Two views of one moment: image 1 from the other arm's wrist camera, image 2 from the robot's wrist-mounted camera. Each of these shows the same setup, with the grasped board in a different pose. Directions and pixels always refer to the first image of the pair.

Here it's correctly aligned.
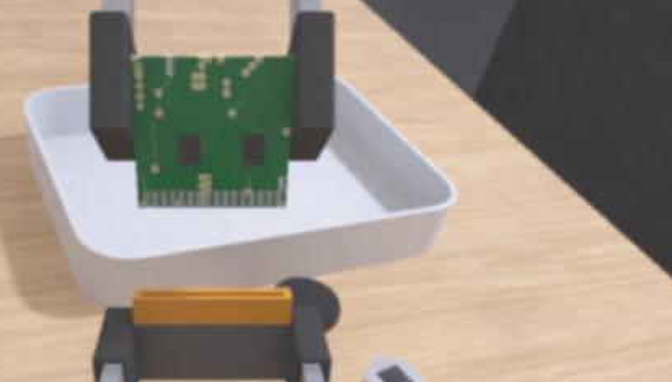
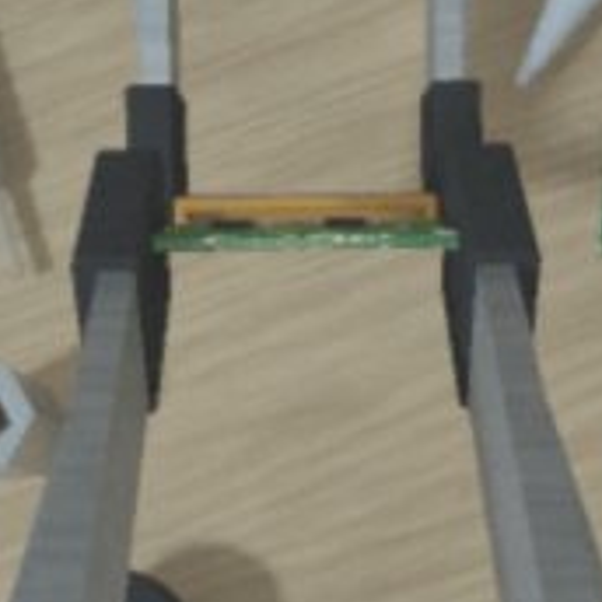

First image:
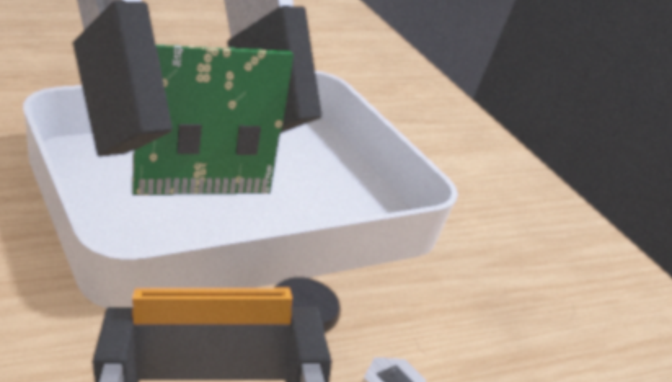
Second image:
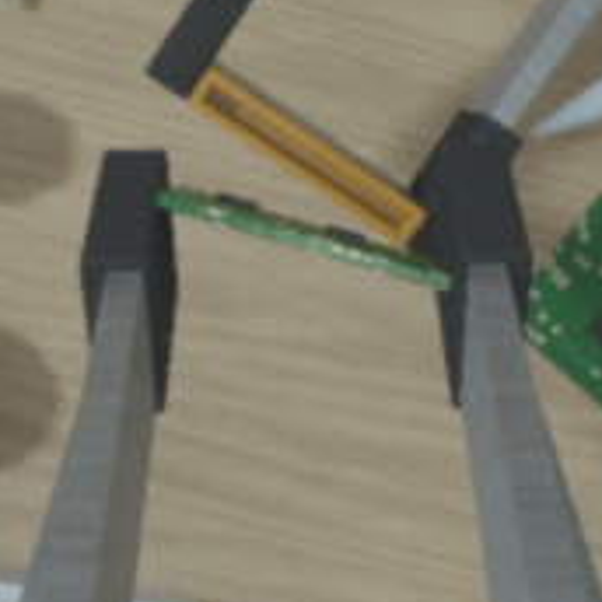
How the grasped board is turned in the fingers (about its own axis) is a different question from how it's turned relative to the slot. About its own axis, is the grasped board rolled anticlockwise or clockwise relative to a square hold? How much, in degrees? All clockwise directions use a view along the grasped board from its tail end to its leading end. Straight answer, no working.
17° clockwise
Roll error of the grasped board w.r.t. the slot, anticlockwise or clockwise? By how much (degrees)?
17° anticlockwise
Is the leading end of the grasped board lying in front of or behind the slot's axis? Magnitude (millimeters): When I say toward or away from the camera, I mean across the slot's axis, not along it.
5.4 mm behind
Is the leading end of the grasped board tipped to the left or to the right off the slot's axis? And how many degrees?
6° left
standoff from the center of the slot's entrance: 23.2 mm

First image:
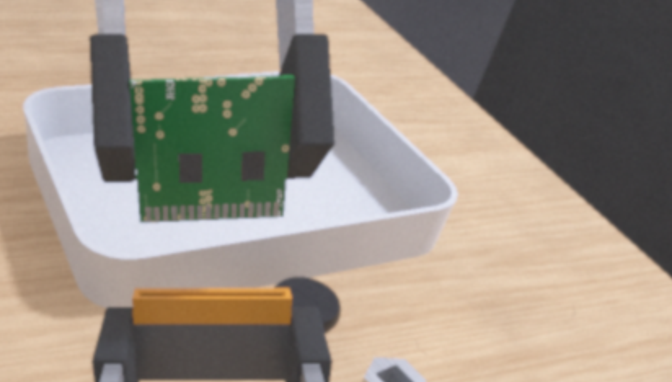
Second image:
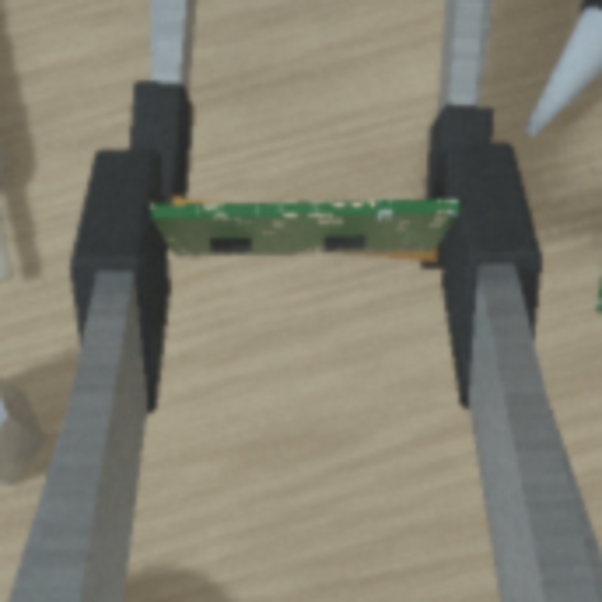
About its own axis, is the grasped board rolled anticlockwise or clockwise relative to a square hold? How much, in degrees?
0°
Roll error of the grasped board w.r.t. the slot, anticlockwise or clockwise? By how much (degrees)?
5° anticlockwise
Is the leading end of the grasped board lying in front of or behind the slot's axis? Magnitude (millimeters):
2.5 mm behind
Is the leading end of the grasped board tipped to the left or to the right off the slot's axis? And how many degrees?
0°
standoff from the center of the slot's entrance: 18.0 mm

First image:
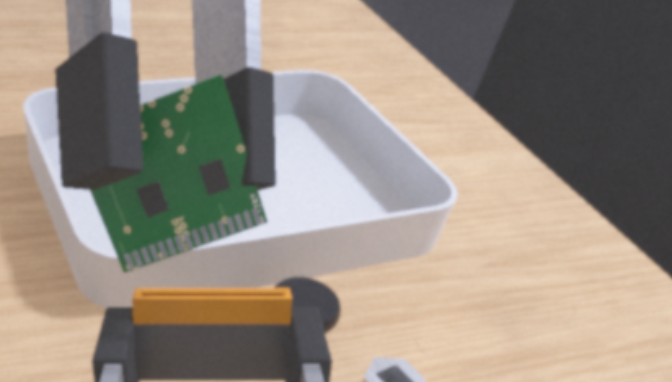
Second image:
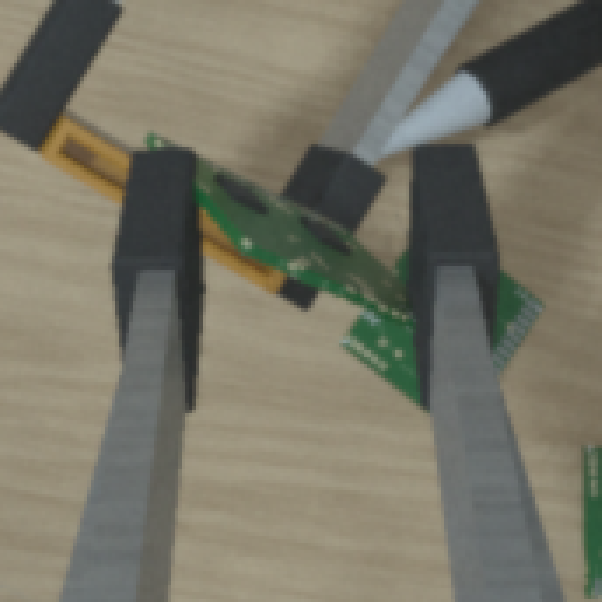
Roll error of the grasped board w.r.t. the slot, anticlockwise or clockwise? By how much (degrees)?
3° anticlockwise
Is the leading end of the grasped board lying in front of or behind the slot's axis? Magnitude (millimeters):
9.1 mm in front
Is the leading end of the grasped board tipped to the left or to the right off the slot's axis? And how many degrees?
19° right
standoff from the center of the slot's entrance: 15.2 mm

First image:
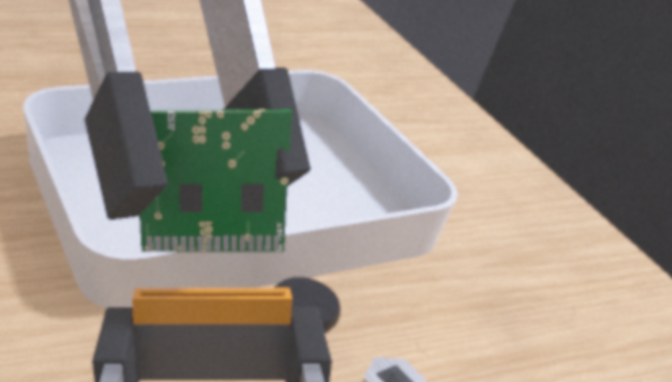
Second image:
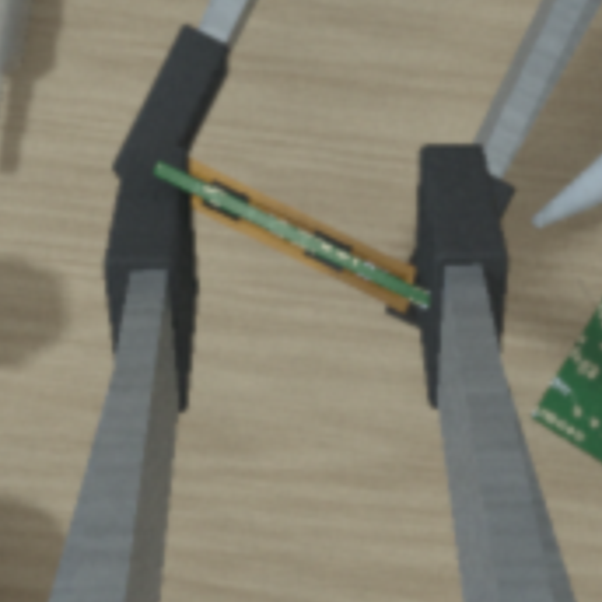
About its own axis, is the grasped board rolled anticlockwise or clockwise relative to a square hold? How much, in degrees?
27° clockwise
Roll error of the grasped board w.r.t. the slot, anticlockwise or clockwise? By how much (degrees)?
0°
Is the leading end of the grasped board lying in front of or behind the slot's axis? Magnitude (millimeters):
0.0 mm
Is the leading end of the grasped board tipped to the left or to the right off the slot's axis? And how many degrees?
0°
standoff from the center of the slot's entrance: 10.9 mm
